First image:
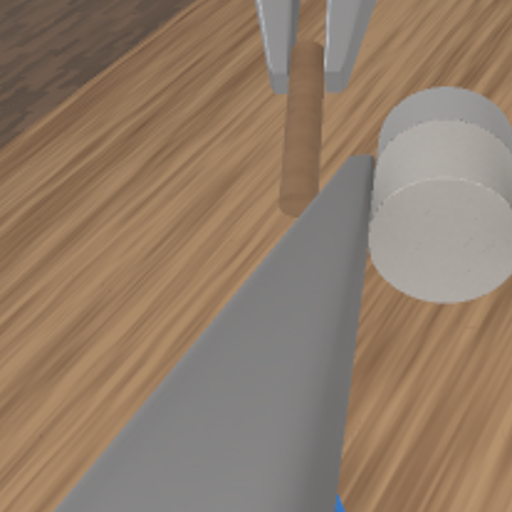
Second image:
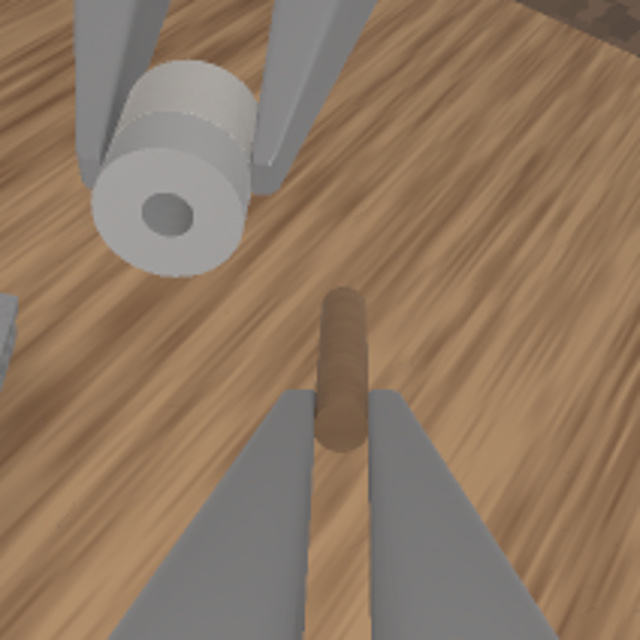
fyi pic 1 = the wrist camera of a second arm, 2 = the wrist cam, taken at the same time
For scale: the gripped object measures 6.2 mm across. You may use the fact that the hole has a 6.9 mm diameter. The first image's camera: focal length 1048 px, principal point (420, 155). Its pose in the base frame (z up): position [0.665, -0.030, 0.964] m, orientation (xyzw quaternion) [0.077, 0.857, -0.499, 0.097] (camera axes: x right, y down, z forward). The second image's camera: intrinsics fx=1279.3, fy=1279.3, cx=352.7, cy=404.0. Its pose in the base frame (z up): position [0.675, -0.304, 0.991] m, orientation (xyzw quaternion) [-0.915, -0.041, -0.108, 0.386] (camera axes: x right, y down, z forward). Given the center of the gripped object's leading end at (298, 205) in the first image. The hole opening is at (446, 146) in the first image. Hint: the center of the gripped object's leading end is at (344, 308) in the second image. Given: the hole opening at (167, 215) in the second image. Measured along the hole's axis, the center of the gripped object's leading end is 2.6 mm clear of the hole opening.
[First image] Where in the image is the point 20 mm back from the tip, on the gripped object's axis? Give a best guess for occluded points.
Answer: (304, 114)

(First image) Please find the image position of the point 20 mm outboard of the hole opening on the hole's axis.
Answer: (447, 83)

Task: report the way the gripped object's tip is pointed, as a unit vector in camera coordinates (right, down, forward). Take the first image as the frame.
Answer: [0.03, 0.74, -0.67]

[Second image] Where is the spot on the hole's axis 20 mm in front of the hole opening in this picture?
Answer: (140, 307)

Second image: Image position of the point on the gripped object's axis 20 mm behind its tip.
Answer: (342, 369)

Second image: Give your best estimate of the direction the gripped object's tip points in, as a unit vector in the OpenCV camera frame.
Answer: [0.00, -0.44, 0.90]

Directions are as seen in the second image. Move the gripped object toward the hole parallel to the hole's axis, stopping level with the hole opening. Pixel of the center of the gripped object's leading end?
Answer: (345, 296)

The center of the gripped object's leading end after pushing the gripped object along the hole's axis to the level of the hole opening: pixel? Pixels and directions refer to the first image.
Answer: (296, 214)

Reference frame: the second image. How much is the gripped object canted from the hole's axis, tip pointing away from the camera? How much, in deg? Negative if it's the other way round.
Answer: 16.2

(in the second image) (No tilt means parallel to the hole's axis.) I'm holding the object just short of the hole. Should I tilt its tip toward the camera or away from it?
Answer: Toward the camera.

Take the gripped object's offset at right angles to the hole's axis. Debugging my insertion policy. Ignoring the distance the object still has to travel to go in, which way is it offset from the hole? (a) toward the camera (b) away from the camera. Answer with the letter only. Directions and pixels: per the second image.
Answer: b

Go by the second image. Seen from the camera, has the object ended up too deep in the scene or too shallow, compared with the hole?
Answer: Too deep

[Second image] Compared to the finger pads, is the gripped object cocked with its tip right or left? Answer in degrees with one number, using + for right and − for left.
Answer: 0.0

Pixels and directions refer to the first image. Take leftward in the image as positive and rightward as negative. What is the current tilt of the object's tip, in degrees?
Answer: -5.1°

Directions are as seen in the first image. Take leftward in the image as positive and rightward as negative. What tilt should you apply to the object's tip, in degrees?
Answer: 5.1°
